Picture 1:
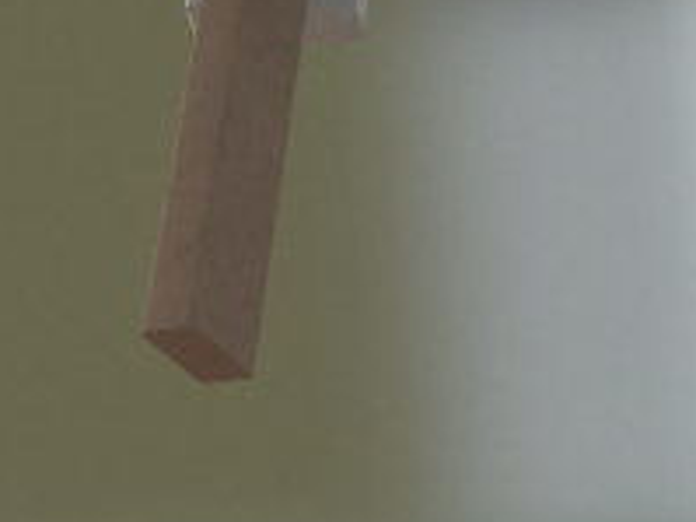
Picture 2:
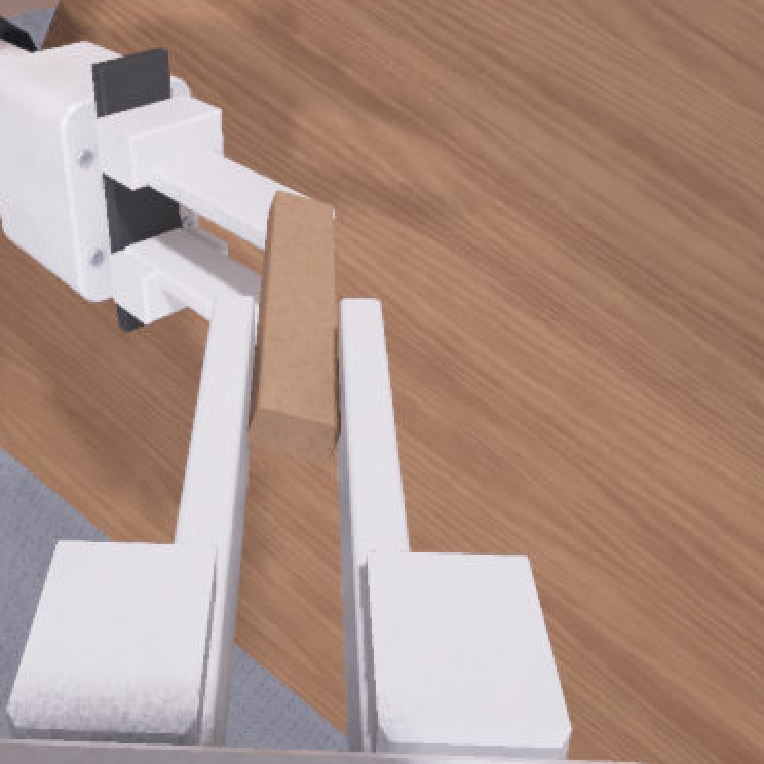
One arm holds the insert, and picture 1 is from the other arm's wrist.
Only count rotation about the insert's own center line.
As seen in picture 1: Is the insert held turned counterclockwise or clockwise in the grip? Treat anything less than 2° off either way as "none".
counterclockwise
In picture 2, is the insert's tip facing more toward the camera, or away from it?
away
